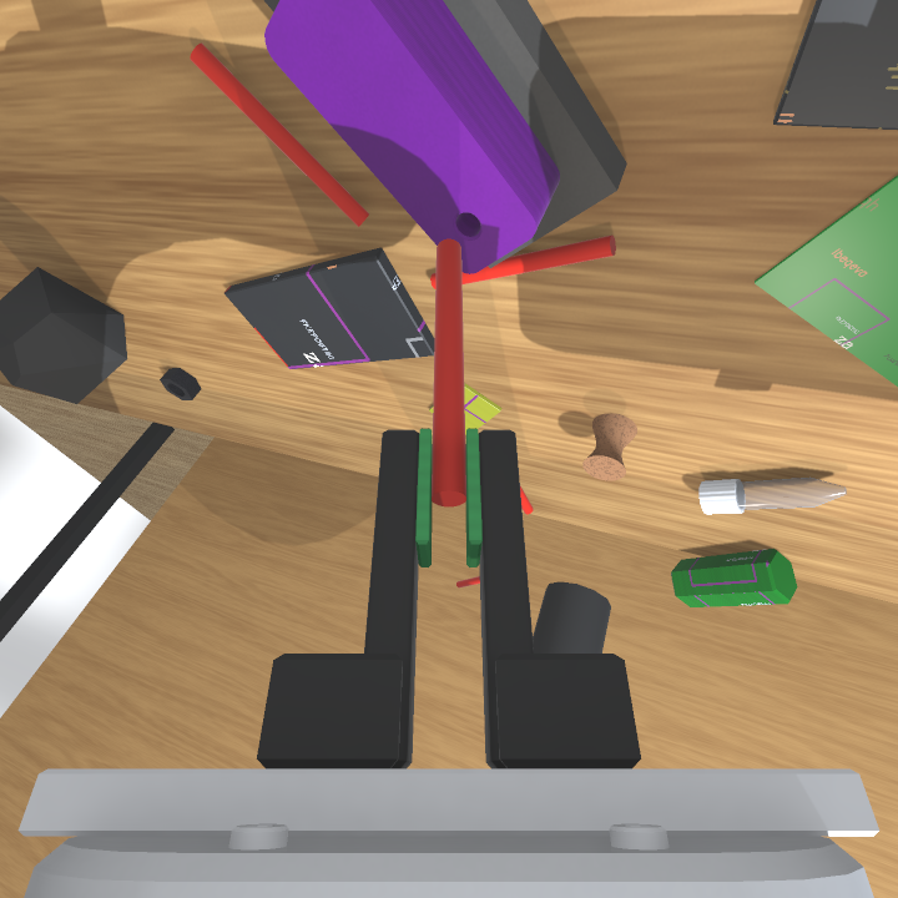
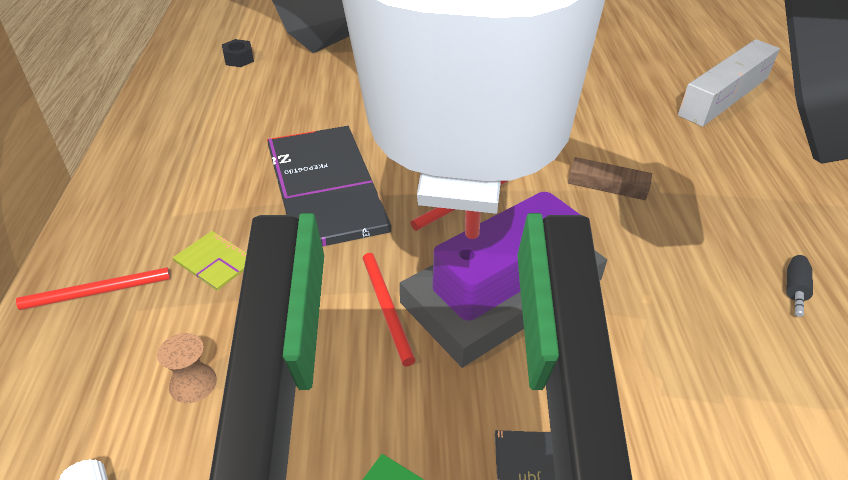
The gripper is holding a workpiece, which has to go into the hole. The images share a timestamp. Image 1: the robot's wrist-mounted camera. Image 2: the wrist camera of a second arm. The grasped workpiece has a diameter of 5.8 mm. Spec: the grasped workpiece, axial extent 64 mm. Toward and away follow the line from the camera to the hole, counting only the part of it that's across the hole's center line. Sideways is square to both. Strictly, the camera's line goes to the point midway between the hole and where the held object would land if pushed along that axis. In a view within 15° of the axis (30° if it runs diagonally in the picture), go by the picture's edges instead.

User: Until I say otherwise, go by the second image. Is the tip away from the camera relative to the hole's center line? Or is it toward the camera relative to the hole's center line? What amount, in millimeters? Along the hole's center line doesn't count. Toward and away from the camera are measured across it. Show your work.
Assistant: The second image: tip at (472, 232), hole at (467, 253)
The first image: tip at (449, 249), hole at (467, 226)
Let g be the gap along the axis, d the offset away from the second image's camera, and s the offset to the right in the second image
s ≈ 1.3 mm
In the second image it looks 8.6 mm out along the axis: 0.71 g + 0.7 d = 8.6
In the first image it looks -0.8 mm across the axis (right is positive): -0.88 d - 0.47 s = -0.8
Solving: g = 11.9 mm, d = 0.2 mm
Answer: 0.2 mm away
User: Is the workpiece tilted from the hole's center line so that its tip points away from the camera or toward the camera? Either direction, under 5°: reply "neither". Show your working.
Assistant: If it were straight, the workpiece would be seen about 47° from end-on
It's seen about 26° from end-on
Its tail end leans 47 - 26 = 21° toward the camera, so its tip points away from the camera
Answer: away
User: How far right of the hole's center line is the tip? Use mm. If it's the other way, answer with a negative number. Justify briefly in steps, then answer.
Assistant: Tip at (472, 232), hole at (467, 253)
Gap along the axis ≈ 11.8 mm
Pushed straight in, it lands at (470, 253)
Its miss has a component of 3.1 px right
Scale that way ≈ 2.42 px/mm
Offset = 3.1 / 2.42 = 1.3 mm
Answer: +1.3
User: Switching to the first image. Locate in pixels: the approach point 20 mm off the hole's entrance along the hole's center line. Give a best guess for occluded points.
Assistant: (437, 276)
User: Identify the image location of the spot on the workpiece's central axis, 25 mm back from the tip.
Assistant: (449, 327)
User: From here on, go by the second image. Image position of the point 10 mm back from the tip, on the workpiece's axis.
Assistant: (472, 221)
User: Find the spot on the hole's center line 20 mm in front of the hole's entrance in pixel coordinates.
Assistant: (470, 217)
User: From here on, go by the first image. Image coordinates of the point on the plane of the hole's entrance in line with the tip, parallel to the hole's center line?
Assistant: (466, 221)
